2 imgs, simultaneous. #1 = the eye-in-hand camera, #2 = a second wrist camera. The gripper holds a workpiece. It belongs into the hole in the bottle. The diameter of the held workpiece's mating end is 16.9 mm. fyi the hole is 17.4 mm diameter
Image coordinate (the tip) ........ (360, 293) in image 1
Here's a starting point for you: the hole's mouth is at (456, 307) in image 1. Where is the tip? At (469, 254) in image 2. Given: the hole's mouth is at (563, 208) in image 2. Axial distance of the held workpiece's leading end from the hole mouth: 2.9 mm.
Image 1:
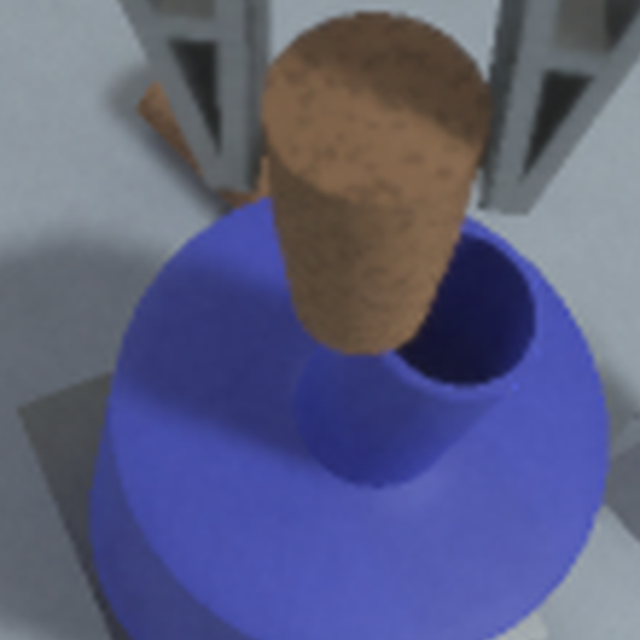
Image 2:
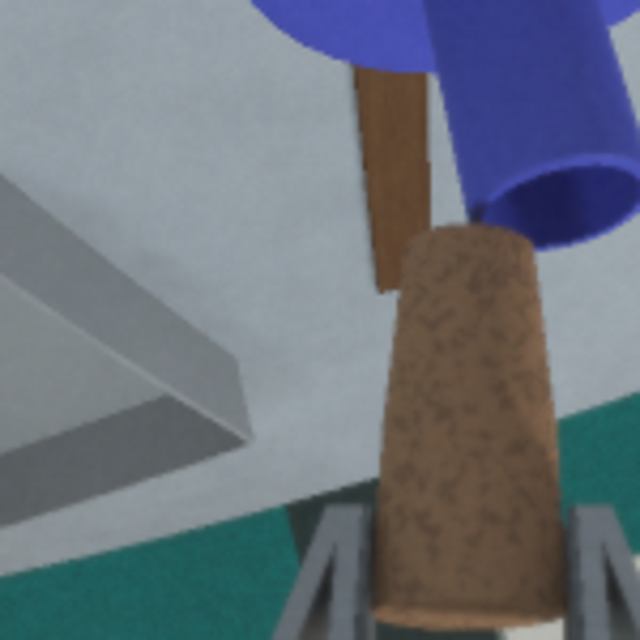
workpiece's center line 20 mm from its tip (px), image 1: (368, 204)
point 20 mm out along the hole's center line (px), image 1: (514, 235)
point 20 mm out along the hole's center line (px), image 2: (607, 383)
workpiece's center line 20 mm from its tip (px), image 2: (469, 435)
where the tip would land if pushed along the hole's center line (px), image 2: (464, 230)
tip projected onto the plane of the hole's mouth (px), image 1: (354, 302)
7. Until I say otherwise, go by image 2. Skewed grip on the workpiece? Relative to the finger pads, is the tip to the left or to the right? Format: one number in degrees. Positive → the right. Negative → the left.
0
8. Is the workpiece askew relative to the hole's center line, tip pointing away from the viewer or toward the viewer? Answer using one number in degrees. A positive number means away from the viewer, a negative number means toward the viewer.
3
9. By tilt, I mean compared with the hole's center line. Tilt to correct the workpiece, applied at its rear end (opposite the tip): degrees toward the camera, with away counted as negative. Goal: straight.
-3°
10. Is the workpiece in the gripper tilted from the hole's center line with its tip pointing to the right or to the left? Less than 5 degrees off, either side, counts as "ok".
right
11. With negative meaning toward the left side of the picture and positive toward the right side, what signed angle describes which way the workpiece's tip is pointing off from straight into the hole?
+10°
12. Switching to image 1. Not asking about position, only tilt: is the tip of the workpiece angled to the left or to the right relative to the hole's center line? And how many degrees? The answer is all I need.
10 degrees right
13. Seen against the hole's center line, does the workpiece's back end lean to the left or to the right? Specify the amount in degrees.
10 degrees left
